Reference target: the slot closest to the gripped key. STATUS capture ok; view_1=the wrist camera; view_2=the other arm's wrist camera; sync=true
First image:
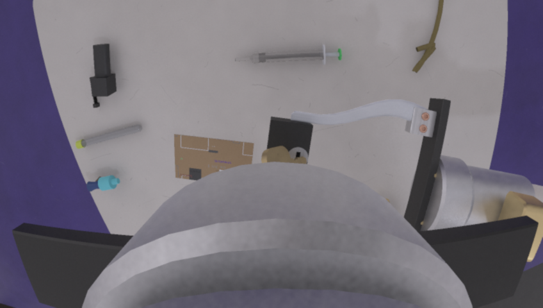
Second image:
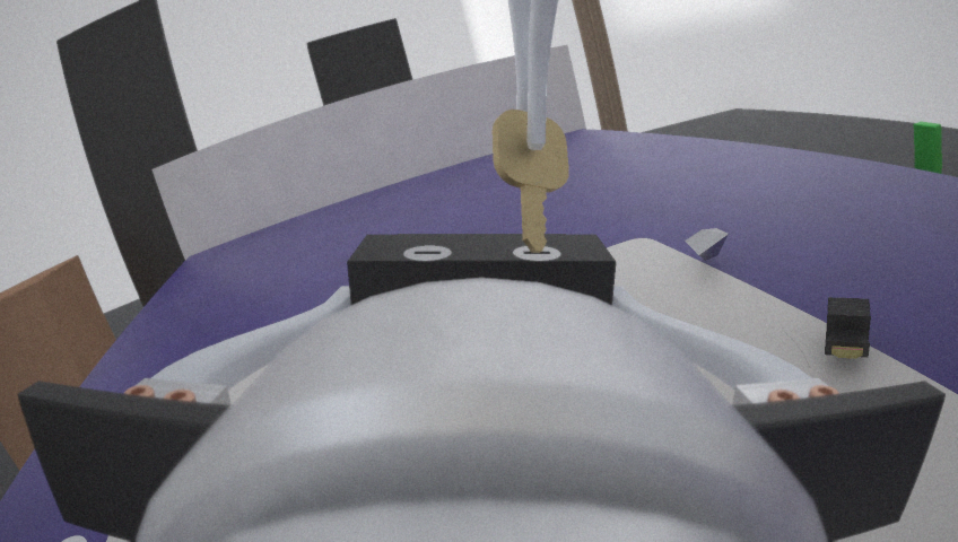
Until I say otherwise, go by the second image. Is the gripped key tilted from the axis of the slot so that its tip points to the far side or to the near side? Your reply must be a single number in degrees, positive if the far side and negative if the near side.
-33
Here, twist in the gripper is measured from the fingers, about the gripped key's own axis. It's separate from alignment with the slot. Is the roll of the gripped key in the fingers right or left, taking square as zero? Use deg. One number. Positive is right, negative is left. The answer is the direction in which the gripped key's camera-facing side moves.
+17
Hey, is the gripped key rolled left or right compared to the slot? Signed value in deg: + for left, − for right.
-27
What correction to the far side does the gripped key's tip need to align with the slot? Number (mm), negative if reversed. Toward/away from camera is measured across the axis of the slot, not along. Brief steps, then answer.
The second image: tip at [536, 251], slot at [536, 253]
The first image: tip at [304, 160], slot at [297, 157]
Let g be the gap along the axis, d the offset away from the second image's camera, and s the offset to the right in the second image
s ≈ 0.0 mm
In the second image it looks 0.3 mm out along the axis: 0.95 g + 0.31 d = 0.3
In the first image it looks 3.5 mm across the axis (right is positive): -0.82 d + 0.57 s = 3.5
Solving: g = 1.7 mm, d = -4.3 mm
Final answer: +4.3
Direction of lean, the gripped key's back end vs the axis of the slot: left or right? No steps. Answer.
Left
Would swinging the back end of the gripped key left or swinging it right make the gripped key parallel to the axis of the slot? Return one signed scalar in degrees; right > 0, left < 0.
+5
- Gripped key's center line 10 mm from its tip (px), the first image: [297, 162]
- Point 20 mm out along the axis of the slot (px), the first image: [300, 166]
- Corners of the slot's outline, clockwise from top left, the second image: [523, 251], [549, 251], [550, 254], [523, 254]
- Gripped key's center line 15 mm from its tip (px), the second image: [534, 198]
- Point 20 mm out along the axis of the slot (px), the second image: [539, 180]
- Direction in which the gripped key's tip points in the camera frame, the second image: [0.02, 0.98, -0.21]
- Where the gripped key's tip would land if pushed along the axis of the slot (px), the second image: [536, 258]
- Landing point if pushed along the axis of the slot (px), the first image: [304, 159]
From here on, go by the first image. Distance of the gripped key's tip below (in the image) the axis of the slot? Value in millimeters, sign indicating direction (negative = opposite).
+1.1
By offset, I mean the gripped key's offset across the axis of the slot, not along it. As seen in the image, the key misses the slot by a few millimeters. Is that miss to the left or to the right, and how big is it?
To the right, 4.1 mm
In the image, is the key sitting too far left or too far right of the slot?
Right
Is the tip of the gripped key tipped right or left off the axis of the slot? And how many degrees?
33° right
